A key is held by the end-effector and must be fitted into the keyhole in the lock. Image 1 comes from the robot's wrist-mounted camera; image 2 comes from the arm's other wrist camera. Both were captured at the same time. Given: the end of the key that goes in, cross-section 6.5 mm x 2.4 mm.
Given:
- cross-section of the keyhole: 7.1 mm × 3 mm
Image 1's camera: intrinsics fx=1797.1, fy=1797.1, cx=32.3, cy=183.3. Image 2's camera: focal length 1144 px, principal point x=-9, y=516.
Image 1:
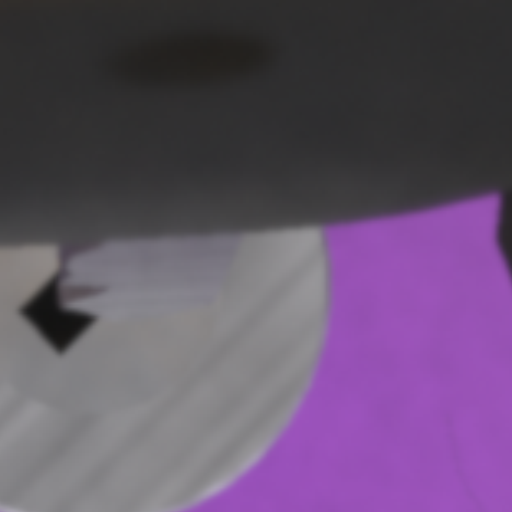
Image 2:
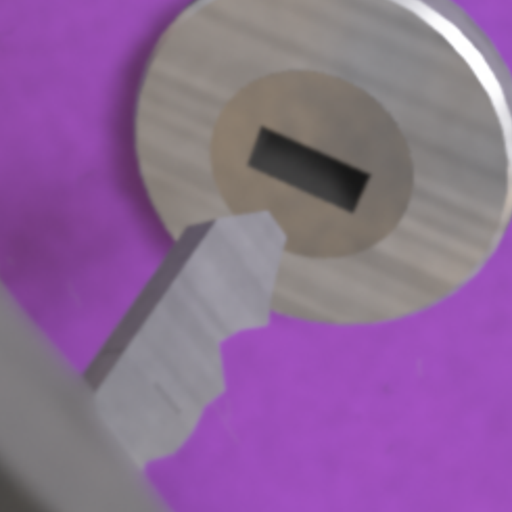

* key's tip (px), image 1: x=132, y=292
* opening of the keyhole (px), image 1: x=92, y=281
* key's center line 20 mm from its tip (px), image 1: x=150, y=180
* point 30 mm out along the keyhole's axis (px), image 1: x=231, y=283
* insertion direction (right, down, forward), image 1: [-0.11, 0.05, 0.99]
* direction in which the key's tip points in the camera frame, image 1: [0.02, 0.24, 0.97]
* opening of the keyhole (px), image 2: x=307, y=169
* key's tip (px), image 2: x=261, y=227
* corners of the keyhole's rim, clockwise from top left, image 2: x=261, y=124, x=372, y=173, x=353, y=213, x=246, y=165
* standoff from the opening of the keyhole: 7 mm
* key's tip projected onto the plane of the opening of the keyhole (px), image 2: x=309, y=157
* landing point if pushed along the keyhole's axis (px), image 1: x=106, y=291

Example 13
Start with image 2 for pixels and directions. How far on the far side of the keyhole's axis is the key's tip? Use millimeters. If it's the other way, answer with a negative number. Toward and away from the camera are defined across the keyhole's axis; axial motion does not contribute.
-1

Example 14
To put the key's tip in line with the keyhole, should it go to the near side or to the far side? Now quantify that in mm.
far side, 1 mm

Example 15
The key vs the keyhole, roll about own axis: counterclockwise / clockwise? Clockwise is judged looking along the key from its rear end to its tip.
clockwise

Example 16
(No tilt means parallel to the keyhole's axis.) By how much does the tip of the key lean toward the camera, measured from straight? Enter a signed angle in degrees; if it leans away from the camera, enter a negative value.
13°

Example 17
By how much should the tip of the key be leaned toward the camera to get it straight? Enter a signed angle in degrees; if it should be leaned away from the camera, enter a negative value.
-13°
